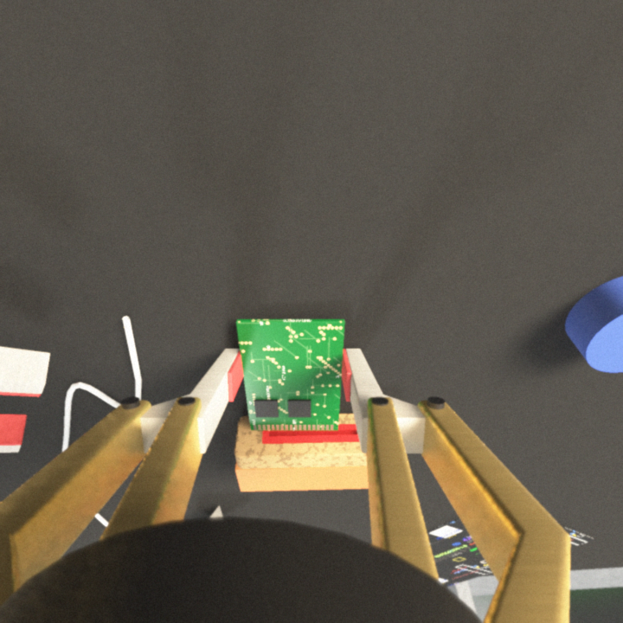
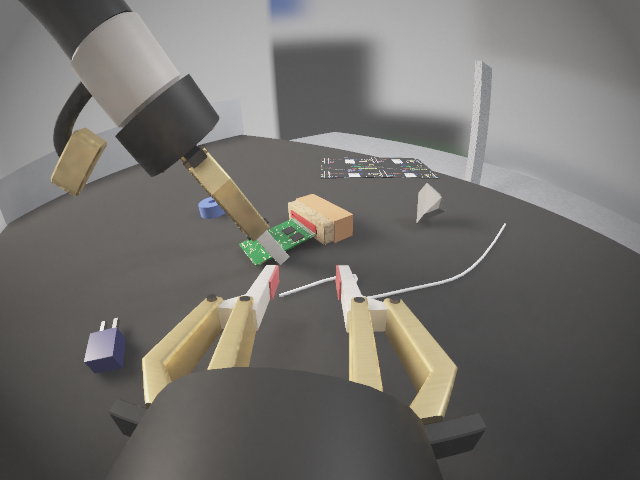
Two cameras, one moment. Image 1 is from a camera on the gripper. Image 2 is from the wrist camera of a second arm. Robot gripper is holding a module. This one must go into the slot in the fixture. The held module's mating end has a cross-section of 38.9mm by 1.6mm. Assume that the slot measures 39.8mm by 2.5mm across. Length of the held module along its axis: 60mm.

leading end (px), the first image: (294, 429)
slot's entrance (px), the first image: (313, 432)
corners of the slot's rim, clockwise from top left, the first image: (269, 431), (357, 429), (357, 434), (269, 436)
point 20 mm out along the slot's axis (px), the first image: (313, 406)
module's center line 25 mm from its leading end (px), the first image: (293, 389)
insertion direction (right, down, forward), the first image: [0.00, 0.75, 0.66]
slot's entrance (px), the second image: (302, 221)
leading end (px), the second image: (304, 225)
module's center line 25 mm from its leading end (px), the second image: (281, 237)
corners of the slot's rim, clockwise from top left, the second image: (292, 213), (313, 228), (313, 230), (292, 215)
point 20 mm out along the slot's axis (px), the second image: (284, 228)
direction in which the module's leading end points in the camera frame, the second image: [0.81, -0.43, 0.40]
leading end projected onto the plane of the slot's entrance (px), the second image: (307, 225)
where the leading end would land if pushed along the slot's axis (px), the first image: (294, 432)

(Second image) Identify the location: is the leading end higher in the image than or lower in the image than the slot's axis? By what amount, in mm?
4.6 mm lower

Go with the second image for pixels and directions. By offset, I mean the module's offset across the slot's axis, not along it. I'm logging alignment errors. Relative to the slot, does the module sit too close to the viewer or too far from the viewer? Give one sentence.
It sits too close to the viewer.

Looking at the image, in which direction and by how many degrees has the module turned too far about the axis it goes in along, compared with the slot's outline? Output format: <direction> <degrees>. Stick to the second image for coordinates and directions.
clockwise 1.5

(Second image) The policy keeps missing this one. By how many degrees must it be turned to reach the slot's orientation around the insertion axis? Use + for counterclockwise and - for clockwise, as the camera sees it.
1.5°

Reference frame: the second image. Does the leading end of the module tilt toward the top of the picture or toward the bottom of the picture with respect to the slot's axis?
up

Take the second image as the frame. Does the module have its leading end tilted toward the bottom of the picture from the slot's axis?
no

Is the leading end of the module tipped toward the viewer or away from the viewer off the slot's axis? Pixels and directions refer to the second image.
toward
